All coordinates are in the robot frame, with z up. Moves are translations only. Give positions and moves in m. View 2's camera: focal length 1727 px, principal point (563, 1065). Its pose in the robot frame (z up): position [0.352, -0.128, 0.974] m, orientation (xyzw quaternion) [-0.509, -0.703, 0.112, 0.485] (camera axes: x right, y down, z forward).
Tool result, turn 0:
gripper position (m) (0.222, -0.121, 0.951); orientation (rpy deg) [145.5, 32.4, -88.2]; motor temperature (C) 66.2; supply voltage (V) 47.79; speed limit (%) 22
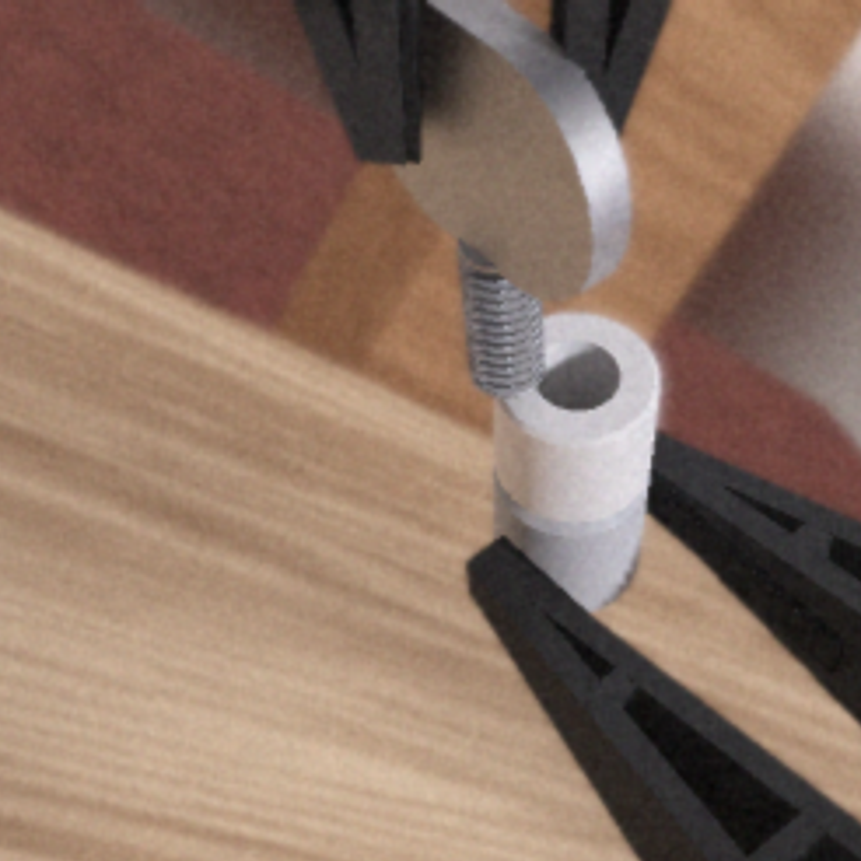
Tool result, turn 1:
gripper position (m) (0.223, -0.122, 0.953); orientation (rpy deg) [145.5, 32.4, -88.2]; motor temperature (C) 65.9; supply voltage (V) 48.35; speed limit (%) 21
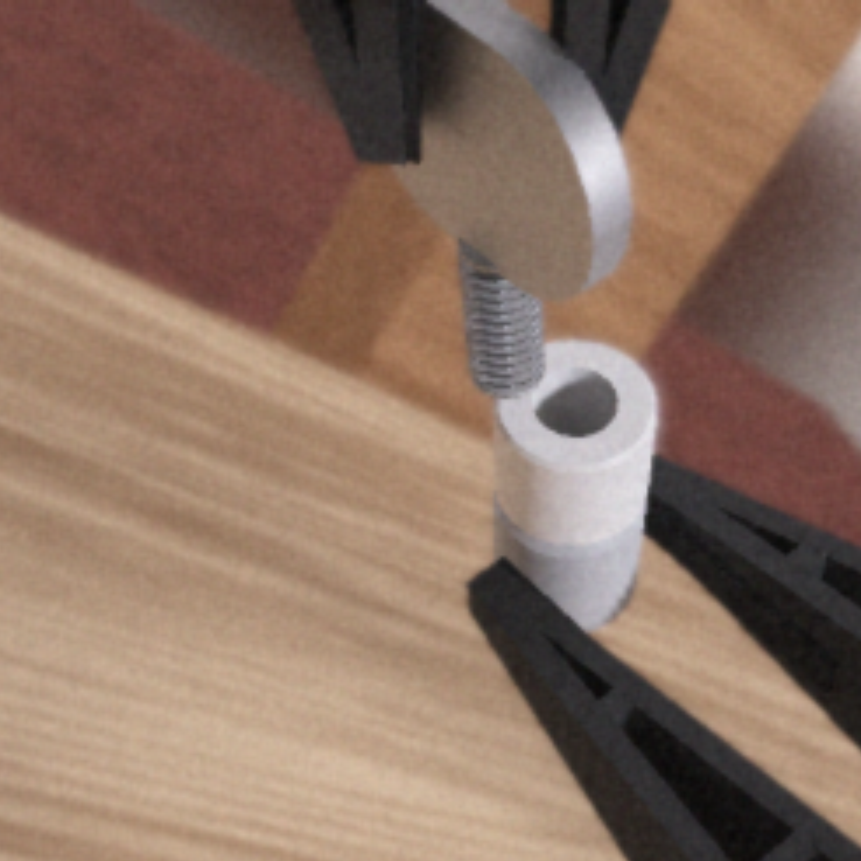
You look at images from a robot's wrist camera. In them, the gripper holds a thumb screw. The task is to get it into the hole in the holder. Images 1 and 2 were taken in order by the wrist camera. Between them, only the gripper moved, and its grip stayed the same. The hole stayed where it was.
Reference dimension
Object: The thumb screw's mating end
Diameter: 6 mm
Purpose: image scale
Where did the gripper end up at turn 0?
(0.222, -0.121, 0.951)
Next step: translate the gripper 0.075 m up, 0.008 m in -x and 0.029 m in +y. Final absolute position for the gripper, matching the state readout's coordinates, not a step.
(0.215, -0.093, 1.028)
